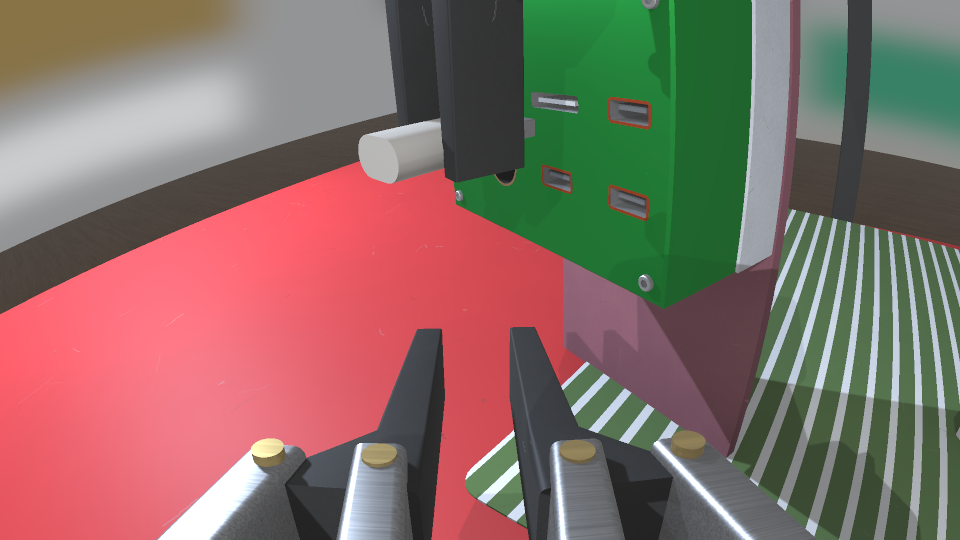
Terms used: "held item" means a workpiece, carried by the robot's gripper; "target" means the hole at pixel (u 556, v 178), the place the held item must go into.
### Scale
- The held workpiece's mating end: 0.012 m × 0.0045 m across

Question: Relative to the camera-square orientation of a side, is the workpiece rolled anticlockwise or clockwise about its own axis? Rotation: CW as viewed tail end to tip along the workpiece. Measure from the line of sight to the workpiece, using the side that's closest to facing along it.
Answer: clockwise
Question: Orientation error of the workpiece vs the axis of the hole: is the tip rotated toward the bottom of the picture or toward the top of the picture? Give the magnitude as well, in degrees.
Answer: 3° up
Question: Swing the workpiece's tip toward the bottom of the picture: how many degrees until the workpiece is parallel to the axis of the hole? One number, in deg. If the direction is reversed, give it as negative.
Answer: 3
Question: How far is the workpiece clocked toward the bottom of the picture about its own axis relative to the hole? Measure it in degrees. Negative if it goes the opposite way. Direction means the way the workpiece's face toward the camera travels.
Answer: 2
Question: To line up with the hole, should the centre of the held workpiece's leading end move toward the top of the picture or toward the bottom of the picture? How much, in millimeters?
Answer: 17 mm down
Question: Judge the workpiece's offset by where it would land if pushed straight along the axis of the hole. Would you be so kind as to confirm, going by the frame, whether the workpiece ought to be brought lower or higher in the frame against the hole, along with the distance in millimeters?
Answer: Lower, 17 mm
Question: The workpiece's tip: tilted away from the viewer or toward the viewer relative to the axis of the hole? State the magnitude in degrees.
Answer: 12° away
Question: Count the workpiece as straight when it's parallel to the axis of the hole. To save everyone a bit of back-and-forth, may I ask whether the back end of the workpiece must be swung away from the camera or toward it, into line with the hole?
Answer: Away
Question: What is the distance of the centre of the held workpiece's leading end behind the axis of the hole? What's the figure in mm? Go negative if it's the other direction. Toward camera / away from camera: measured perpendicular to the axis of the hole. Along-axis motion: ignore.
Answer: -6
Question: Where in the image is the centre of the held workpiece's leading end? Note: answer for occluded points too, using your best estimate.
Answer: (518, 124)
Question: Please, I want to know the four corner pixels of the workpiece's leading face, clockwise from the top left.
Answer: (501, 113), (535, 118), (535, 136), (502, 130)
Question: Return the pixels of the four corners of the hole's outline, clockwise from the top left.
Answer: (543, 166), (570, 174), (570, 192), (543, 182)
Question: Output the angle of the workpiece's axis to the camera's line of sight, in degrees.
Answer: 45
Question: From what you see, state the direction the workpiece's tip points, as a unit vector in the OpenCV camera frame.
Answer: [0.73, -0.34, 0.59]
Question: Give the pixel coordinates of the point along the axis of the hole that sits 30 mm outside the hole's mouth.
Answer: (464, 201)
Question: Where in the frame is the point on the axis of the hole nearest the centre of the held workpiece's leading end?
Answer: (518, 187)
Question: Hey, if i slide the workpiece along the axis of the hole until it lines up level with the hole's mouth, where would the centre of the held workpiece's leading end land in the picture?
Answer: (557, 118)
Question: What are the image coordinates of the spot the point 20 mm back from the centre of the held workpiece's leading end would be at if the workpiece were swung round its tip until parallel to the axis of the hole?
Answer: (450, 136)
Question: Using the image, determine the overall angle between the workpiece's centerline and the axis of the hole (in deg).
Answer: 12
